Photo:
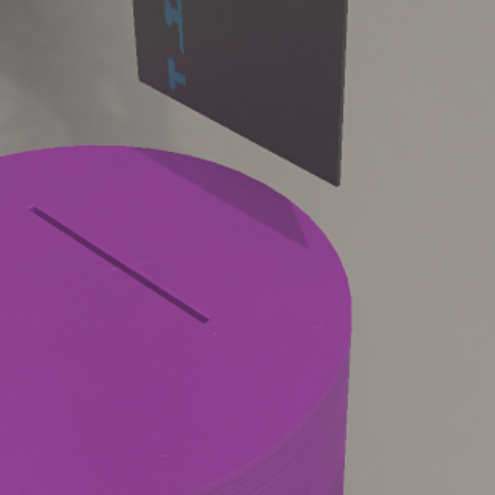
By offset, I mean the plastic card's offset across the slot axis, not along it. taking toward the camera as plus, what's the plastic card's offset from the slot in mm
-1.5 mm
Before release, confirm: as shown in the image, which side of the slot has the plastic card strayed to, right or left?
Right
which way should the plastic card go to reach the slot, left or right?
left
